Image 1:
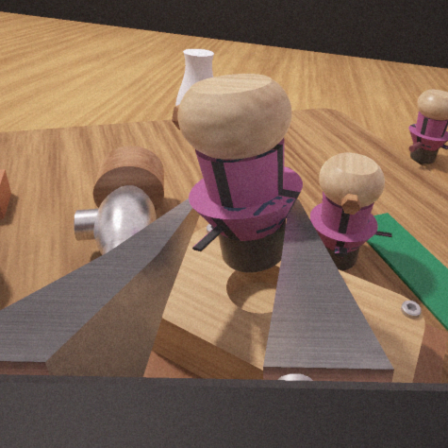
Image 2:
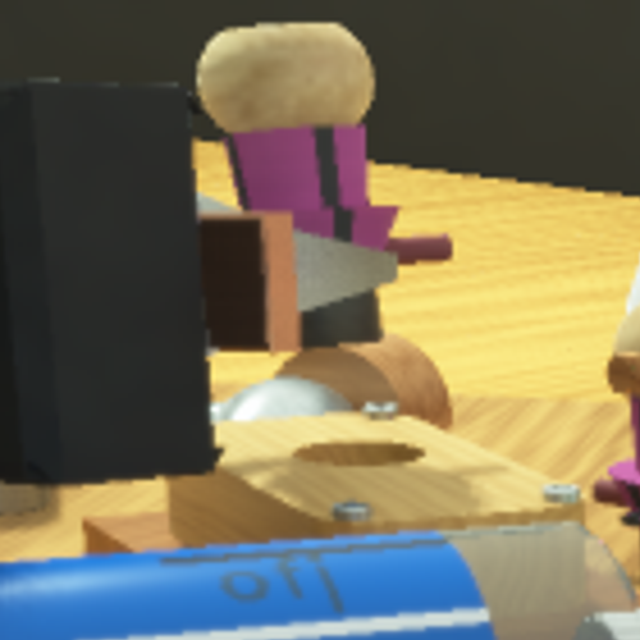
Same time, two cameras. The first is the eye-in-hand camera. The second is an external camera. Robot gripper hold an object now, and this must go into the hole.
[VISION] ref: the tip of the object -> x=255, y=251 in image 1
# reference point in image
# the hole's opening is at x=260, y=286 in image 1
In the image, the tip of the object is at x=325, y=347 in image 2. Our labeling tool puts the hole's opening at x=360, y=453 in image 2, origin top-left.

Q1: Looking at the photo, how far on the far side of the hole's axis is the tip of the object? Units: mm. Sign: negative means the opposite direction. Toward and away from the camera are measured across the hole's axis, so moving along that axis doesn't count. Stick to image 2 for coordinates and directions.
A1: -1.6
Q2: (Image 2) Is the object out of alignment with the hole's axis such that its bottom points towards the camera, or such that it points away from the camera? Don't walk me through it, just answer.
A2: Towards
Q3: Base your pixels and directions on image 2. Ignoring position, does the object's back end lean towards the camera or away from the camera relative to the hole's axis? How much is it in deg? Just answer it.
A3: Away, 9°
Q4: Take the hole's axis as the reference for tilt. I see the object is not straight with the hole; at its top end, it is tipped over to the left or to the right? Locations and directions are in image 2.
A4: It is tipped to the left.
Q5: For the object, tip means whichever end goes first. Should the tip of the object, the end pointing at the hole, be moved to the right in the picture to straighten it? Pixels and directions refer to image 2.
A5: No
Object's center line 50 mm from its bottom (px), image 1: x=232, y=87
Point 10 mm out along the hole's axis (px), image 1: x=262, y=262
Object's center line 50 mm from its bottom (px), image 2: x=279, y=36
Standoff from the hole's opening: 18.2 mm
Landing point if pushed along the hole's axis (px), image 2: x=331, y=455
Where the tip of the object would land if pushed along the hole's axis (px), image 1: x=252, y=295
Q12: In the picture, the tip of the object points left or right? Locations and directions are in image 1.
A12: right
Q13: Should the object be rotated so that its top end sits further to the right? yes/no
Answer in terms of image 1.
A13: yes
